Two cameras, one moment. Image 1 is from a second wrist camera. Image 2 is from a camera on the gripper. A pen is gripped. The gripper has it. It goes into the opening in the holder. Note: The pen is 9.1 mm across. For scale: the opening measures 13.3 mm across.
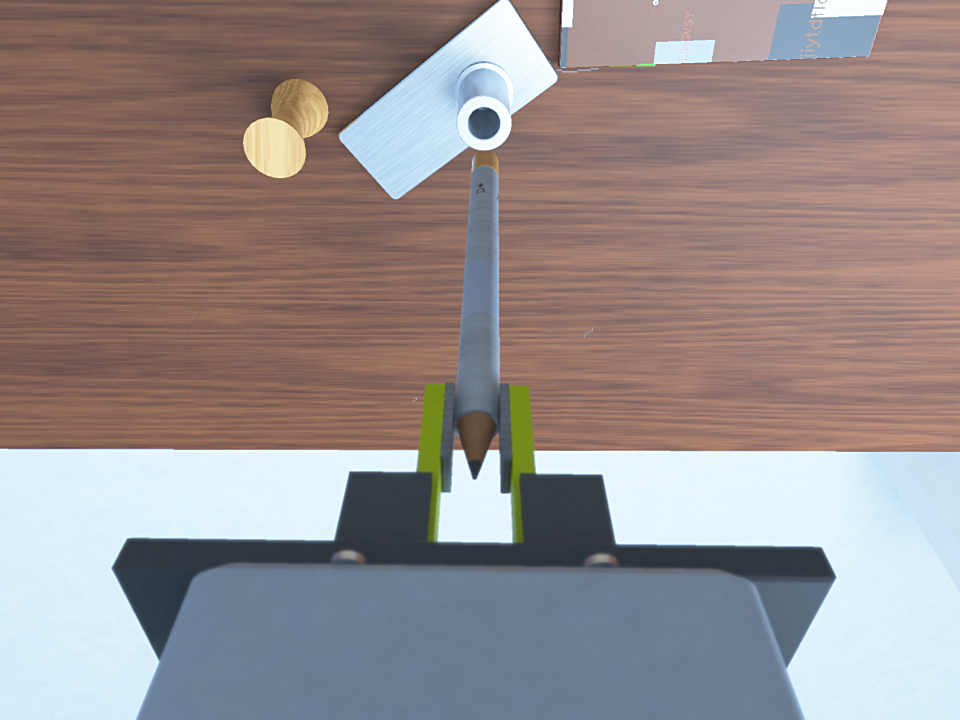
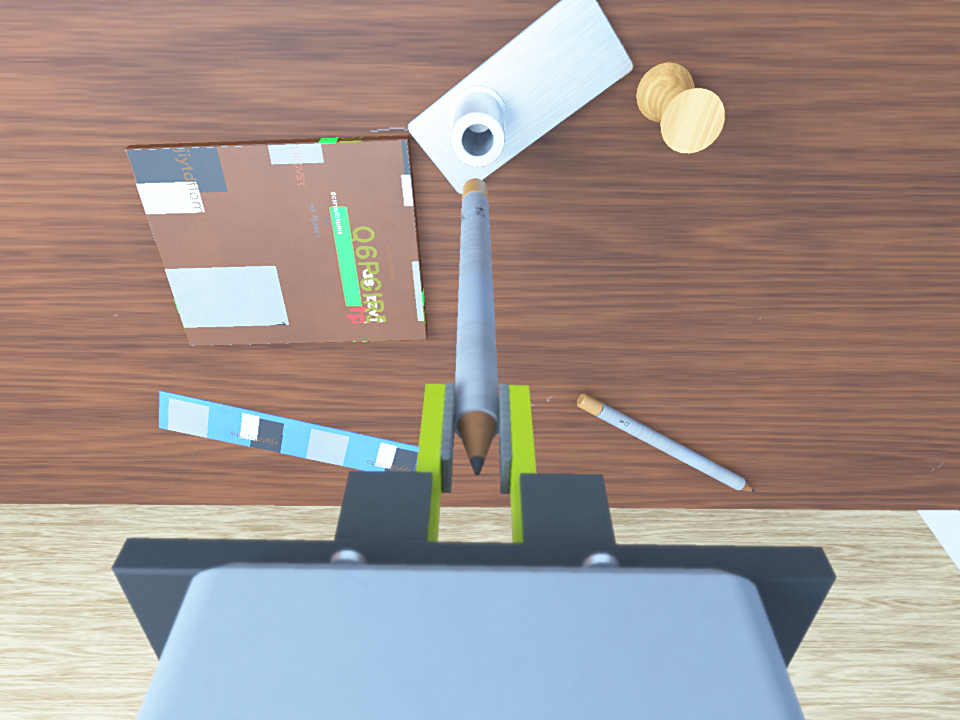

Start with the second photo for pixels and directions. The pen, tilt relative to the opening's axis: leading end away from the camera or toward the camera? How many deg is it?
0°
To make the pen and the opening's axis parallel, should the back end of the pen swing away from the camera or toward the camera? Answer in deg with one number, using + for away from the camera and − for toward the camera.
0
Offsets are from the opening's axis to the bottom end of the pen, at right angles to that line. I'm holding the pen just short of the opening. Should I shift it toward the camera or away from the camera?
I should shift it toward the camera.
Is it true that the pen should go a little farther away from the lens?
No
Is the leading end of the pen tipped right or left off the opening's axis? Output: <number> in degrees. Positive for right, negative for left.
-1
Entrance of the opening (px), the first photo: [483, 123]
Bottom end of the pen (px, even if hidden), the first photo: [485, 161]
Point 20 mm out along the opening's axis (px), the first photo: [484, 142]
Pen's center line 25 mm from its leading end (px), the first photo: [484, 192]
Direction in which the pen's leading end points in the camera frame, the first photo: [0.02, -0.63, 0.78]
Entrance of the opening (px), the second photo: [477, 140]
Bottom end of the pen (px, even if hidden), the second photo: [475, 189]
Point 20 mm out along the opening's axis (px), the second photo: [477, 155]
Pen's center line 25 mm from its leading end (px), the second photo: [475, 216]
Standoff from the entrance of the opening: 47.3 mm
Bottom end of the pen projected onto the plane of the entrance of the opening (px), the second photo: [476, 149]
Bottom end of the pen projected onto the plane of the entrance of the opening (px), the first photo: [484, 114]
